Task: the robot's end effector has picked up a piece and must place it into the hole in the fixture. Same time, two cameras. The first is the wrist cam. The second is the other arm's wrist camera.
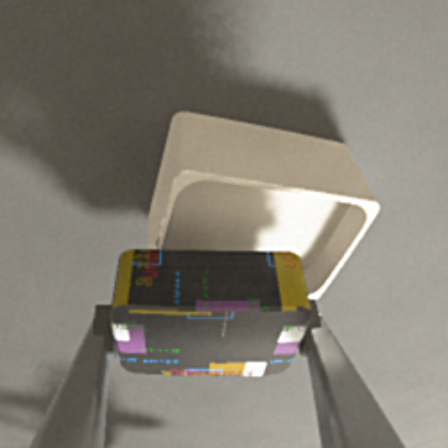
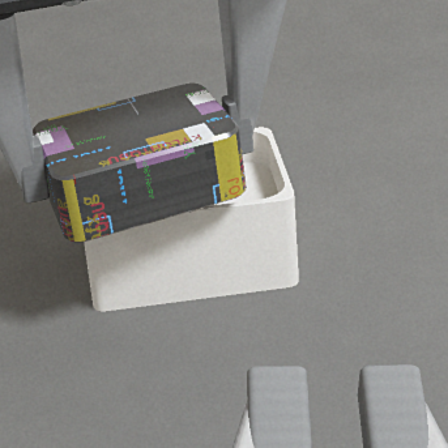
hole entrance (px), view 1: (260, 249)
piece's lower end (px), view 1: (207, 290)
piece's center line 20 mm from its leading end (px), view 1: (208, 342)
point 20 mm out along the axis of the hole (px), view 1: (270, 300)
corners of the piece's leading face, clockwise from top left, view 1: (120, 248), (300, 250), (277, 321), (130, 320)
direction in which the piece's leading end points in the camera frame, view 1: [0.05, -0.63, 0.77]
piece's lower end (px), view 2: (143, 189)
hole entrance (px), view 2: (182, 171)
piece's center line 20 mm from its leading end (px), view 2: (133, 132)
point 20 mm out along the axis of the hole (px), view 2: (176, 116)
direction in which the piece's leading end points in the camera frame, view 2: [0.12, 0.91, 0.40]
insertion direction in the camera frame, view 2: [0.07, 0.92, 0.38]
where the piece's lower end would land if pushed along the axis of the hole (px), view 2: (145, 202)
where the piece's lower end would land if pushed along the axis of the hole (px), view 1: (207, 278)
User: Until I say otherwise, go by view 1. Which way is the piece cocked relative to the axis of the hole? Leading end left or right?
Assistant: right
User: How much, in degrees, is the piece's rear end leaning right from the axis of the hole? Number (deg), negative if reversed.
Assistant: -3
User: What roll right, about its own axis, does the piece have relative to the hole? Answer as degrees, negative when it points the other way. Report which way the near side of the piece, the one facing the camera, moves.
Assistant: -12
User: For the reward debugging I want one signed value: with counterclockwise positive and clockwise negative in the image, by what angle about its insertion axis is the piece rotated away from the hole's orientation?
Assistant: 12°
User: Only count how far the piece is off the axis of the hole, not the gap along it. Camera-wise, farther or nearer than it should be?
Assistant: Farther
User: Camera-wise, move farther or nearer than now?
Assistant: Nearer
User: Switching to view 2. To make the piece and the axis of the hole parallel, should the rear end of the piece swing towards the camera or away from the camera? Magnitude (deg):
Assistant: away, 1°
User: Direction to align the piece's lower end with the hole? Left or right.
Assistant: right
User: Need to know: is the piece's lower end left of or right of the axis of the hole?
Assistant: left
